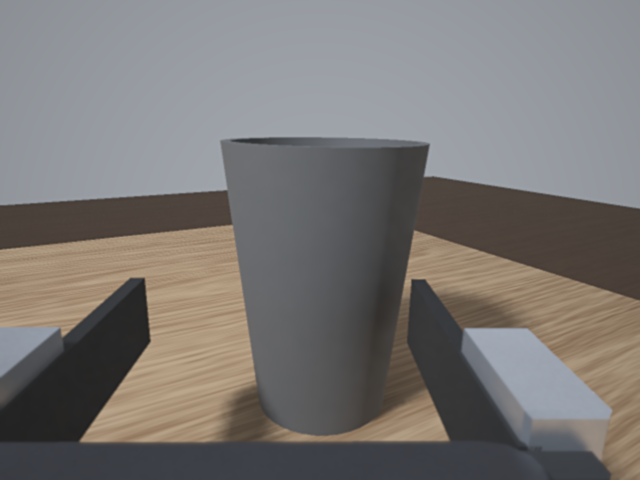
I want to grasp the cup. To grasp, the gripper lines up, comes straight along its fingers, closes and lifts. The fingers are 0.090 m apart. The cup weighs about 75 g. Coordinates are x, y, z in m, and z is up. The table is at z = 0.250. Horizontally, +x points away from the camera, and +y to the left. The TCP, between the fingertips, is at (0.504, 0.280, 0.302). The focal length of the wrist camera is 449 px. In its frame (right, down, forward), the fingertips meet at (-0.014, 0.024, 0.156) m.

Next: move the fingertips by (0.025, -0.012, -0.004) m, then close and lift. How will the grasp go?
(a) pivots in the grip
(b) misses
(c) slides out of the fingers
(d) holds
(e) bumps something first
d

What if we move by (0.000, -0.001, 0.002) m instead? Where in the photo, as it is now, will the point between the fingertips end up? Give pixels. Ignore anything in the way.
(281, 304)

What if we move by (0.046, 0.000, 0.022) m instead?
(288, 219)

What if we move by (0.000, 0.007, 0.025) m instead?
(257, 241)

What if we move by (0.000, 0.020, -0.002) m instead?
(221, 315)

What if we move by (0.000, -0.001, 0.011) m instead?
(281, 281)

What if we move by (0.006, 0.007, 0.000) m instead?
(262, 303)

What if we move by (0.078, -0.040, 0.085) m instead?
(378, 73)

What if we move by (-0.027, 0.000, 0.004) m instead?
(271, 338)
